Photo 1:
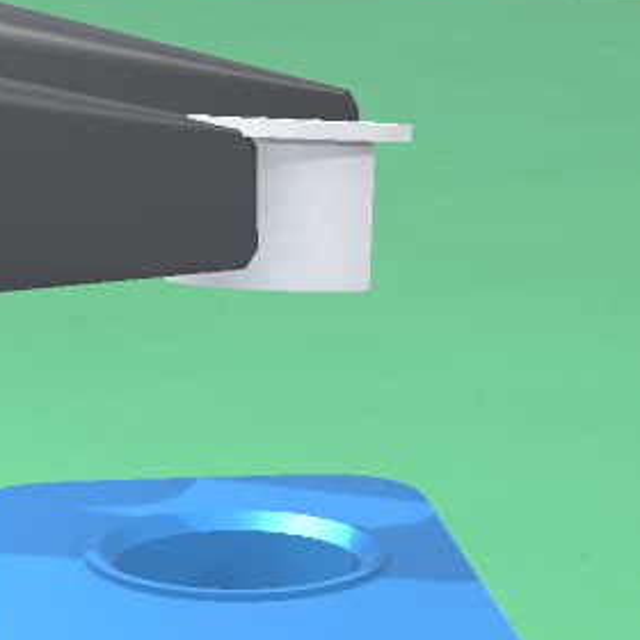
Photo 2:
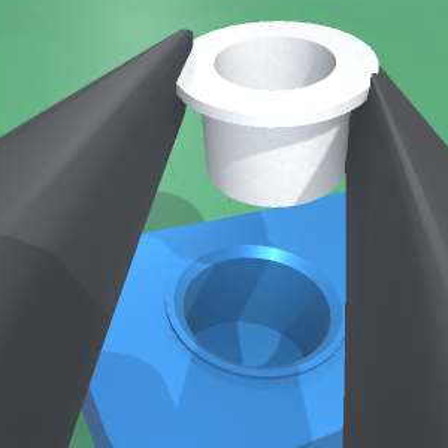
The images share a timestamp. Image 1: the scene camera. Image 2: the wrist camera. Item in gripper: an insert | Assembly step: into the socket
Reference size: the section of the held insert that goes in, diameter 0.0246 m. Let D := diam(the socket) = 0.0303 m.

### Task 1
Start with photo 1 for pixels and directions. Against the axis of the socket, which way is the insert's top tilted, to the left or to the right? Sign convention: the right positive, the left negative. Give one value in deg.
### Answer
3

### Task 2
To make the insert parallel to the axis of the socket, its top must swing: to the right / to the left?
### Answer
left

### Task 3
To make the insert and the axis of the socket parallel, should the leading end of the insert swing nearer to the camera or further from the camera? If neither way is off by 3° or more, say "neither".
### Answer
further

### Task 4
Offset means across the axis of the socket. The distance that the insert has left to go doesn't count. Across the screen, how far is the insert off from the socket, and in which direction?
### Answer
4 mm to the right

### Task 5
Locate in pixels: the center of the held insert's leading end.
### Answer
(266, 284)

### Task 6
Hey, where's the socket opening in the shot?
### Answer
(236, 548)

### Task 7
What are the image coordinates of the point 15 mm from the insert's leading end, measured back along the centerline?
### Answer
(271, 160)

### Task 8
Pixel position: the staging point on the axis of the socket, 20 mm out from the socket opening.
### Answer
(234, 389)

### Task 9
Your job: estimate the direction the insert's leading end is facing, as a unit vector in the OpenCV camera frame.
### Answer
[-0.04, 1.00, 0.01]

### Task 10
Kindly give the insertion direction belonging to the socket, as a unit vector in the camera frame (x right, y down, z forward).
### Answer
[0.03, 0.99, 0.15]

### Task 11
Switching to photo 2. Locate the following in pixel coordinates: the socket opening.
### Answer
(259, 302)

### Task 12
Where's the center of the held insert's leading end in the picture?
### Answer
(276, 162)

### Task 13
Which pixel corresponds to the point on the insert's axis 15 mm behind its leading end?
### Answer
(275, 88)

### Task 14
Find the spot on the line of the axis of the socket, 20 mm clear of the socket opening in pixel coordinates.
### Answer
(273, 232)

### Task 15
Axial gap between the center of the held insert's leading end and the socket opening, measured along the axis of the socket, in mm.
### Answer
33 mm

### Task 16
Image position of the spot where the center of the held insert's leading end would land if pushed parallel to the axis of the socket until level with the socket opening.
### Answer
(252, 288)

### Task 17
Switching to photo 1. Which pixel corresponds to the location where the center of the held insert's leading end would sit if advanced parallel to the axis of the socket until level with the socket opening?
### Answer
(269, 548)

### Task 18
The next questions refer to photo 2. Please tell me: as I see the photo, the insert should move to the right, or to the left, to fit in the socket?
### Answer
To the right

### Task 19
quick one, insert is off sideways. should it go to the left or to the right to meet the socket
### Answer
to the right

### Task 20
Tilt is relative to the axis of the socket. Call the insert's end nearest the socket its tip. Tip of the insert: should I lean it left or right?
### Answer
Left.

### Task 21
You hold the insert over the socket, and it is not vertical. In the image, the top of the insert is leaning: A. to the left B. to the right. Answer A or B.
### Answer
A
